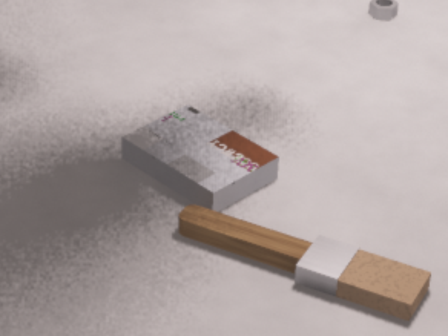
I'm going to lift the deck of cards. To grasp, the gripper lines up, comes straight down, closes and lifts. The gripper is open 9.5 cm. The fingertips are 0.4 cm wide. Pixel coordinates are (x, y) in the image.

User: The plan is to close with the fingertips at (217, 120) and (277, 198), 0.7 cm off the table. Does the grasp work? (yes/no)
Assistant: no
